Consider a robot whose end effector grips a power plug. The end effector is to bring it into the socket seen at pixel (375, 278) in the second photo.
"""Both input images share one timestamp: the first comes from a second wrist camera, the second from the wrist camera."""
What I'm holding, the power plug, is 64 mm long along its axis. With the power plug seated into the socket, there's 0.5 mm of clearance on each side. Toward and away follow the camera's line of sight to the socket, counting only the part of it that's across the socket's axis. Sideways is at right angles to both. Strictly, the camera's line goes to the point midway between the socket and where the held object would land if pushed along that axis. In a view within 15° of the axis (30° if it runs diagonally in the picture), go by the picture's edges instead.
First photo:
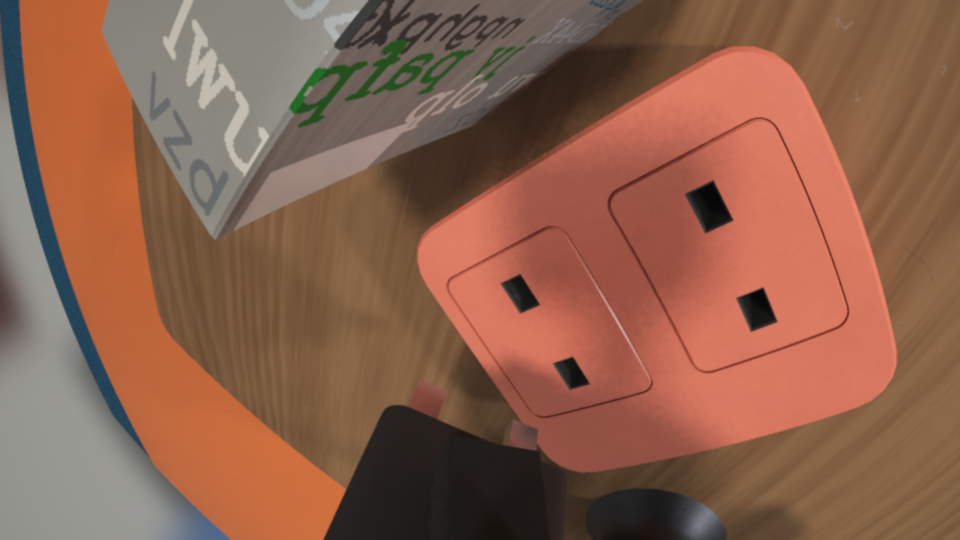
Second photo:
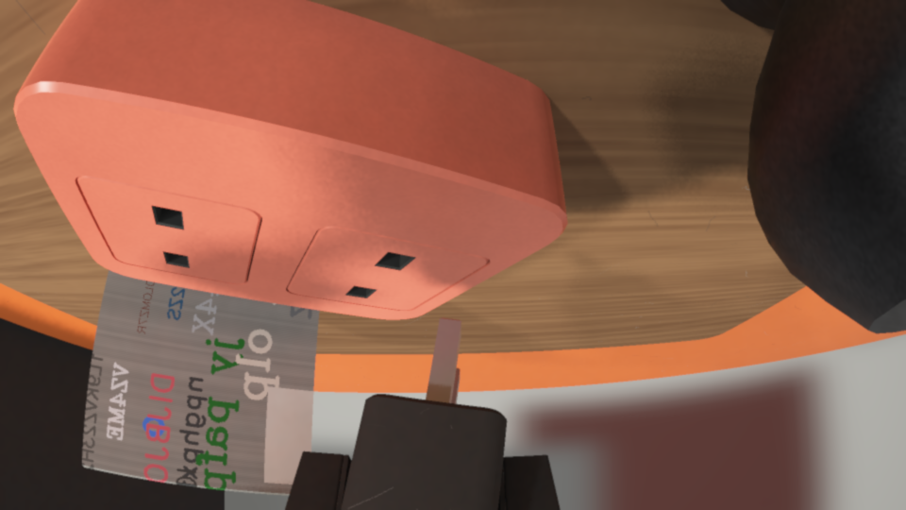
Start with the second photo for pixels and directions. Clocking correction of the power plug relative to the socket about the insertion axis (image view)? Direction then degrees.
CW 29.7 deg
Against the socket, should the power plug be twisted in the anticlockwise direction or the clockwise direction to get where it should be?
clockwise
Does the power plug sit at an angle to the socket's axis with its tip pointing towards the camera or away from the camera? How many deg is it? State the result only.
14.5° away
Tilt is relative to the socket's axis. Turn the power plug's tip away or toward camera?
toward
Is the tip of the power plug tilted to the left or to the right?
The tip is tilted to the right.
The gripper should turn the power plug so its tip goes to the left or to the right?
So the tip goes to the left.
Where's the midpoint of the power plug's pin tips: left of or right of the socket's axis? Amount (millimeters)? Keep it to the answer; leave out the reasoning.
16.4 mm right
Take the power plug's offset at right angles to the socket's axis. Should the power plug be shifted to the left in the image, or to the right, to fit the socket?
It should be shifted to the left.
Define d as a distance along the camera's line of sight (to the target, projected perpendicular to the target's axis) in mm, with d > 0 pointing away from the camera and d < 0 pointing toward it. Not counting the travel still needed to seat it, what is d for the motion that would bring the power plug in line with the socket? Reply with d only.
-1.7
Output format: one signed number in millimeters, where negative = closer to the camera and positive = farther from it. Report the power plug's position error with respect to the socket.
1.7
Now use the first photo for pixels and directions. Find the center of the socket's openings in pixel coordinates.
(546, 335)
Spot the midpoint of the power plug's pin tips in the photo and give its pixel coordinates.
(477, 409)
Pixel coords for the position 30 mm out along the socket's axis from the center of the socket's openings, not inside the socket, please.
(486, 426)
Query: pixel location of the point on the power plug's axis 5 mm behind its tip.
(473, 425)
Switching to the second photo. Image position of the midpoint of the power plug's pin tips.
(451, 351)
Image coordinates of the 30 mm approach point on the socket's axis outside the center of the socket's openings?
(370, 420)
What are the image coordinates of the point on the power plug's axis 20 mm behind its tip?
(437, 442)
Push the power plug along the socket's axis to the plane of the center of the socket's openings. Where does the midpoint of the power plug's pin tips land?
(451, 283)
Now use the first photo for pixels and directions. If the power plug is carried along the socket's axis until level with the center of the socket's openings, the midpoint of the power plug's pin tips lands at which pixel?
(505, 370)
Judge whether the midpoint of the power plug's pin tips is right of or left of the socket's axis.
Left
